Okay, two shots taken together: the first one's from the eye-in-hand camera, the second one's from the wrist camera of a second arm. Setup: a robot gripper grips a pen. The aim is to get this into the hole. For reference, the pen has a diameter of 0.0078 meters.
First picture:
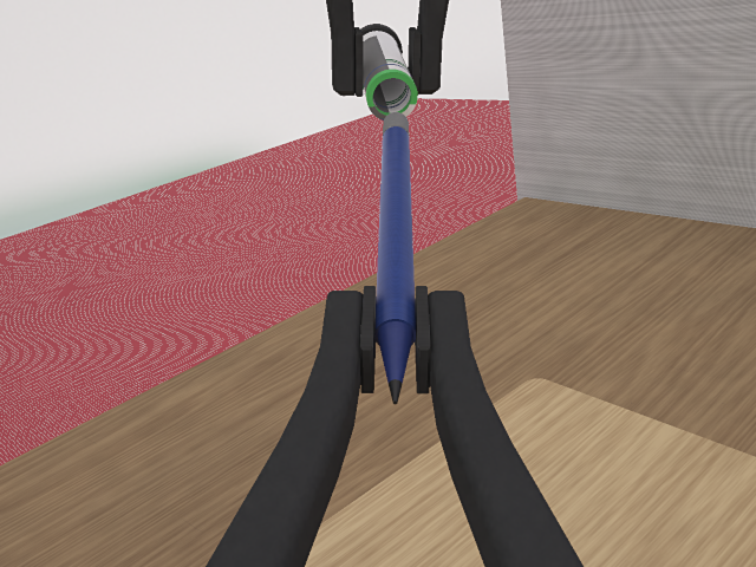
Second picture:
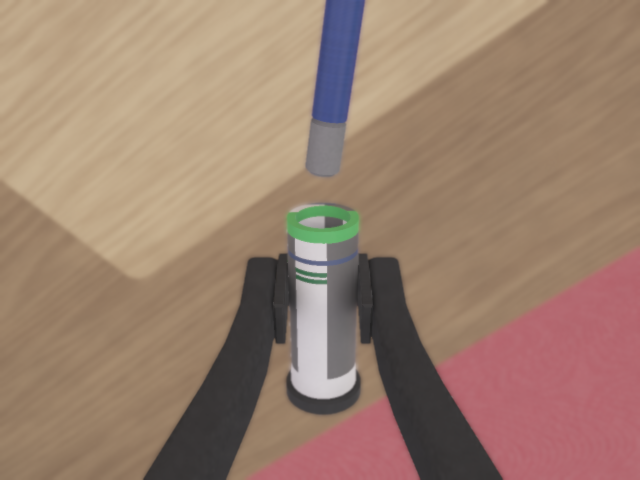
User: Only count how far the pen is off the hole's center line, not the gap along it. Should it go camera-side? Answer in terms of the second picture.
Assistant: Yes.

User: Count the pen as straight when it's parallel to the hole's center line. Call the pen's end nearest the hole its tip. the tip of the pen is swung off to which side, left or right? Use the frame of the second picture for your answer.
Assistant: left
